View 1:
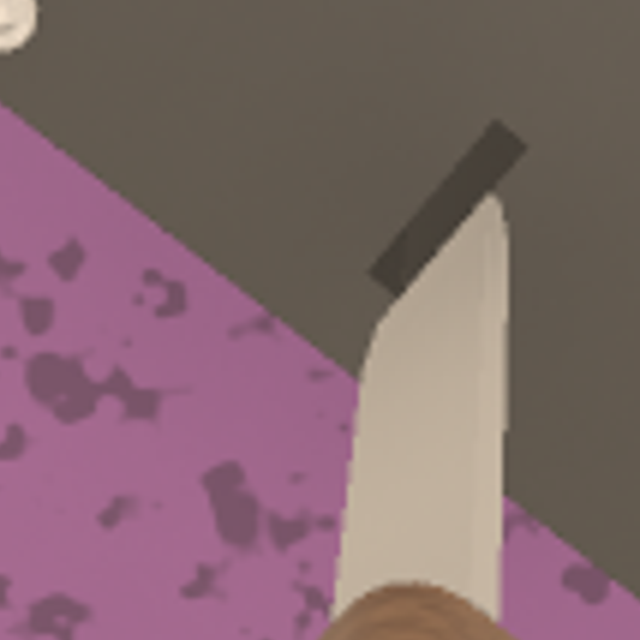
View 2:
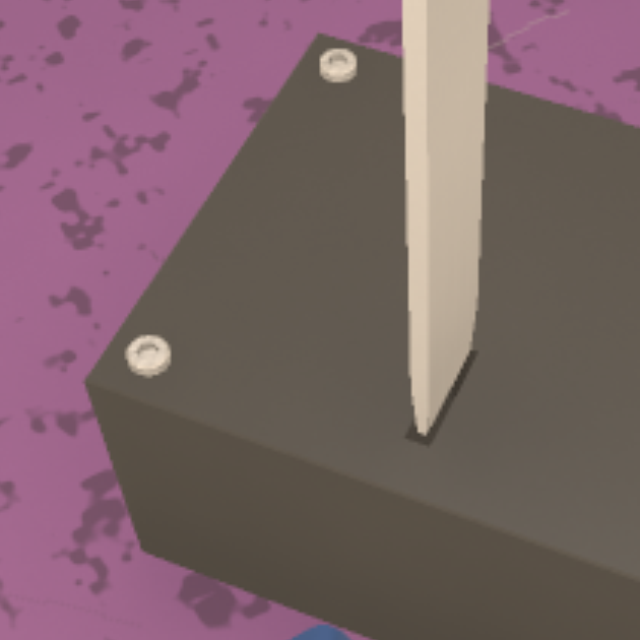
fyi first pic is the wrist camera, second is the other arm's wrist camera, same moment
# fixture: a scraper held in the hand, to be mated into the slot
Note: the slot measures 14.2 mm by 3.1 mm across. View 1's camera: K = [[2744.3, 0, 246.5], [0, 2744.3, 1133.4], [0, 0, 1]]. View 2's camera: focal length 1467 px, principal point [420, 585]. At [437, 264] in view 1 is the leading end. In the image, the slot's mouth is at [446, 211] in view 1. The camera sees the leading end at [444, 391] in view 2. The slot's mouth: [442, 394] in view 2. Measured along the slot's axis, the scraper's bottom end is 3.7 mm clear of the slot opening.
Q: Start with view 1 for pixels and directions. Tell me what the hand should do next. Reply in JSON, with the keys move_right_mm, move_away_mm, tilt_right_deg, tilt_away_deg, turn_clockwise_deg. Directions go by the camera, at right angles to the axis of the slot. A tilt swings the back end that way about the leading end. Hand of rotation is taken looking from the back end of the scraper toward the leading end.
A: {"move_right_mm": 0.3, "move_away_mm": -2.4, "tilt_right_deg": 0, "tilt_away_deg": 0, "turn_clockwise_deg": 0}
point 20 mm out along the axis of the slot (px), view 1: [438, 325]
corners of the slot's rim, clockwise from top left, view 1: [495, 118], [529, 146], [399, 299], [365, 273]
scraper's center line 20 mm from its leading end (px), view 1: [428, 384]
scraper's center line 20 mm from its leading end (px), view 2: [445, 266]
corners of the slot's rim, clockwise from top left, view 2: [453, 343], [478, 351], [429, 446], [403, 437]
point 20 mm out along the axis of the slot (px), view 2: [443, 273]
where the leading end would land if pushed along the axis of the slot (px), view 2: [444, 411]
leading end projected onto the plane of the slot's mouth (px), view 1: [439, 243]
